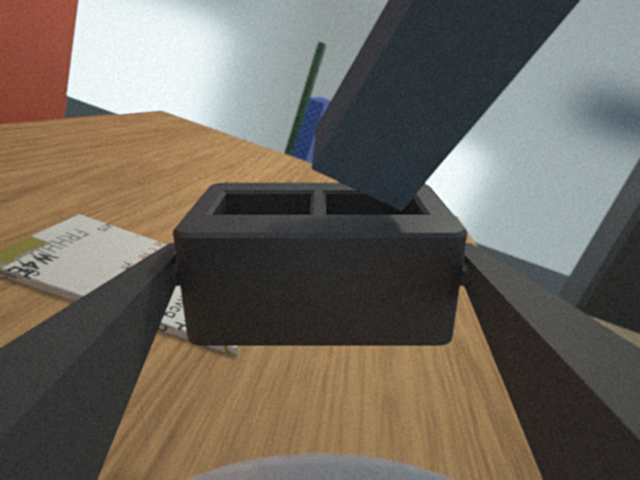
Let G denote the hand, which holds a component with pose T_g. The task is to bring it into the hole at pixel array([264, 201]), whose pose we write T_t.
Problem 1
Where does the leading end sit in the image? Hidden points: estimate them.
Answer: [356, 168]
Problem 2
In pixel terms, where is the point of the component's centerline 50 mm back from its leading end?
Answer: [466, 10]
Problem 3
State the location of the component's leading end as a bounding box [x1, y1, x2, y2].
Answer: [312, 129, 399, 209]
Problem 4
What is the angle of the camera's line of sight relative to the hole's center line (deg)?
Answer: 72°
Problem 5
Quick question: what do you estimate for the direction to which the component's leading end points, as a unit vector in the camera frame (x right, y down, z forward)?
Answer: [-0.46, 0.64, 0.62]
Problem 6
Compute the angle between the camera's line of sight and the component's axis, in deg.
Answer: 62°
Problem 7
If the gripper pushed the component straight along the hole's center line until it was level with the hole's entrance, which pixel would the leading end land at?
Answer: [355, 209]
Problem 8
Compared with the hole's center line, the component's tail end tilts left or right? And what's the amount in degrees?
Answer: right, 27°
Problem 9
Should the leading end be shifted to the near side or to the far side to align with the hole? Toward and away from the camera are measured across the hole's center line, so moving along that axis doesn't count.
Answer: far side
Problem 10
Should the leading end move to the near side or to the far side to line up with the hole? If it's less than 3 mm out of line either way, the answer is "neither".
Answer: far side
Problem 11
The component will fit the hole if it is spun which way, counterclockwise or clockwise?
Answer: clockwise
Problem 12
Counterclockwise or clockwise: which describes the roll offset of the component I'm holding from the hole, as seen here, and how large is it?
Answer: Counterclockwise, 2°.
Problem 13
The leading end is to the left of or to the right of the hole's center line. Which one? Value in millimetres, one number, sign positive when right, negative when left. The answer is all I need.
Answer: 29.3
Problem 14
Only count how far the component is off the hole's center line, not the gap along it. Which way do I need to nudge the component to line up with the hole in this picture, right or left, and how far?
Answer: Left, 29.3 mm
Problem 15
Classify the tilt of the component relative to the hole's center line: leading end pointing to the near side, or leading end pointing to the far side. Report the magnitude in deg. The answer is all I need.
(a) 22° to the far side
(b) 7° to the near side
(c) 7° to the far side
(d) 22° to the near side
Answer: a
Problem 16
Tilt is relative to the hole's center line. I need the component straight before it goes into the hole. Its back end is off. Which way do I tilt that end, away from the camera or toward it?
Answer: Away from the camera.
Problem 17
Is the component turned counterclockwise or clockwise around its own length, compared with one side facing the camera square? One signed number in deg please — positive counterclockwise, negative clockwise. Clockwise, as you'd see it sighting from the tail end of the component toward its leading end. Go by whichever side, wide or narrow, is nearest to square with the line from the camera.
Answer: 19
